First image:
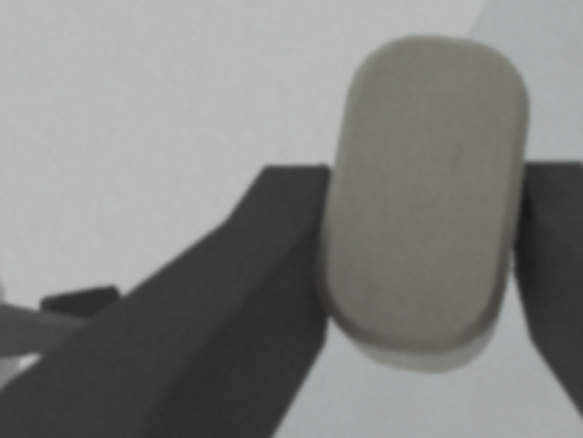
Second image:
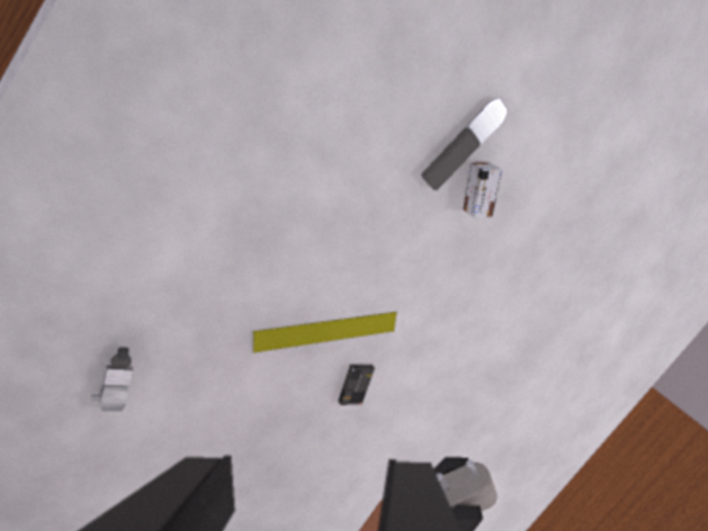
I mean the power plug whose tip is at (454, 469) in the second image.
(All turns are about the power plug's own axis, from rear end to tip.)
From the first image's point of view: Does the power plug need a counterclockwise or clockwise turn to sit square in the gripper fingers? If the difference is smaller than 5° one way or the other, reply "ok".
Counterclockwise
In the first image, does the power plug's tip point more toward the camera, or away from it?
Away
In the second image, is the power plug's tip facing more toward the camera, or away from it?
Toward
